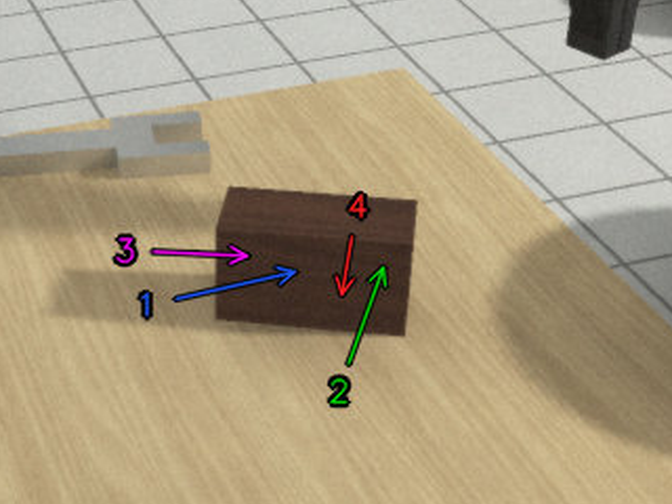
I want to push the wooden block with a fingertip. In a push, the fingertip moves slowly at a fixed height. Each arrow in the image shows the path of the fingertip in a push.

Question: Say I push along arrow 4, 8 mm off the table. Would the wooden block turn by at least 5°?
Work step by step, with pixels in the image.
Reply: The push goes from (352, 236) to (342, 294).
In the image, it goes mostly down.
The center of mass is at (315, 260). Projected to the push's height, it's at (314, 287).
The push's line passes right of the center of mass.
Pushing down, right of the center of mass, turns it clockwise.
Answer: Yes.
